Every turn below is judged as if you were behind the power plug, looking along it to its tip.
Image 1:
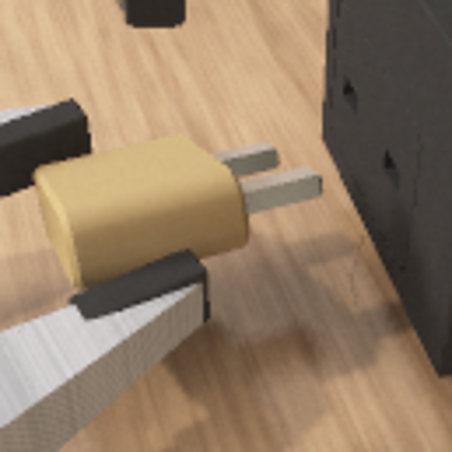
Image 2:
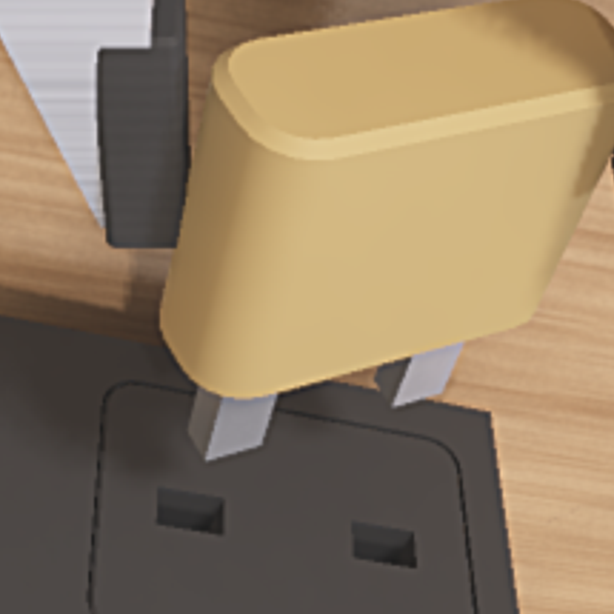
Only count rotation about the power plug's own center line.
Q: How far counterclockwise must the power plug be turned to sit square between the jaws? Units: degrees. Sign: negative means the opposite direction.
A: -27
